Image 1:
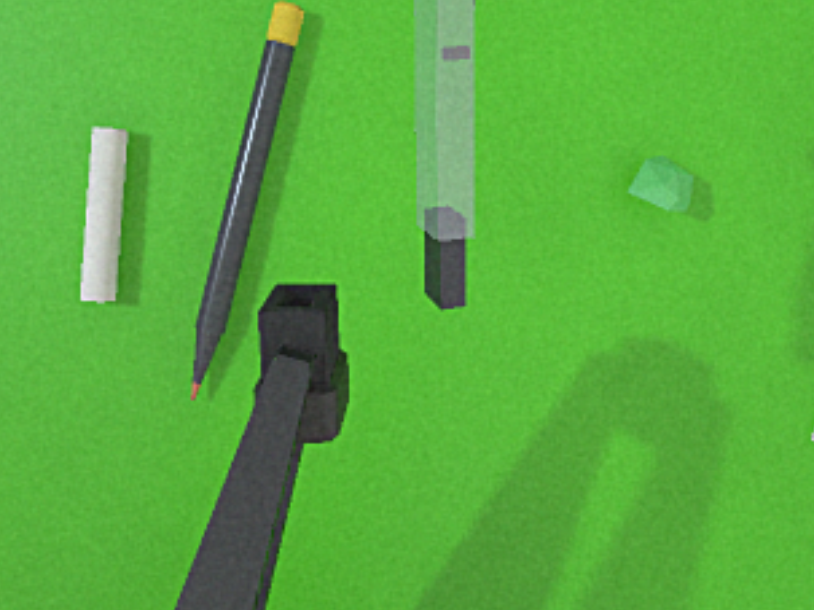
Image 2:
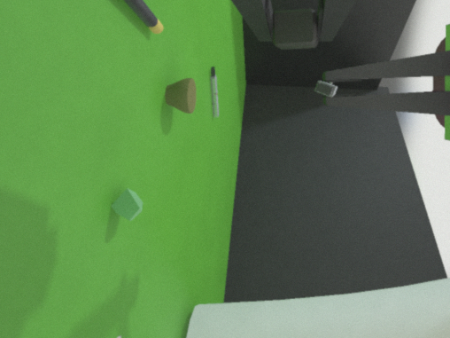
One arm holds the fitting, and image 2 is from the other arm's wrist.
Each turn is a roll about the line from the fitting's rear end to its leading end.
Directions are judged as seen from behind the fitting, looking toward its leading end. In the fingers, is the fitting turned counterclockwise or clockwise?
Counterclockwise
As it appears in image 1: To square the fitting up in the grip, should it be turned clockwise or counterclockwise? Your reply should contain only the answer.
Clockwise
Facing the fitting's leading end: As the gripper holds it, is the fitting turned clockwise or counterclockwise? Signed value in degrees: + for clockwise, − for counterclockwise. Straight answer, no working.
22
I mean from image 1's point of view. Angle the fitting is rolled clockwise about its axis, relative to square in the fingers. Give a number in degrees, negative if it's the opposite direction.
-22
